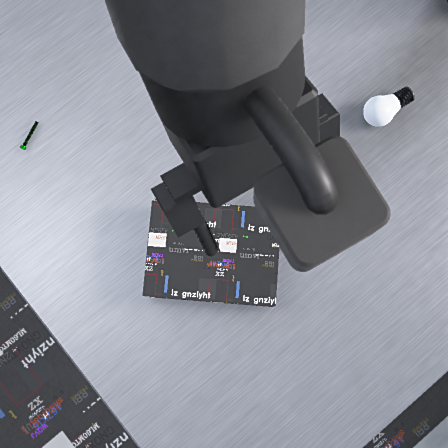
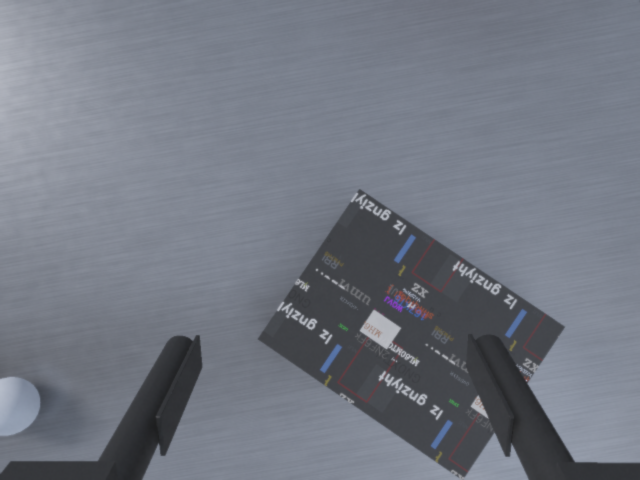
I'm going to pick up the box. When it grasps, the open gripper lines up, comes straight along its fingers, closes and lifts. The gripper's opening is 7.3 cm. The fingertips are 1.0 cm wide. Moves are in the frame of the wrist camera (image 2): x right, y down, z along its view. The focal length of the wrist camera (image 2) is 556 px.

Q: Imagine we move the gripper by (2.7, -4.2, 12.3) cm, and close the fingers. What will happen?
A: It slips out as the fingers close.

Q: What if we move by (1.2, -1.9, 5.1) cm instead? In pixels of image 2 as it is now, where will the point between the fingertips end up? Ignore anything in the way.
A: (362, 272)

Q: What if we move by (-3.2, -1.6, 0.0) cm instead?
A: (216, 292)
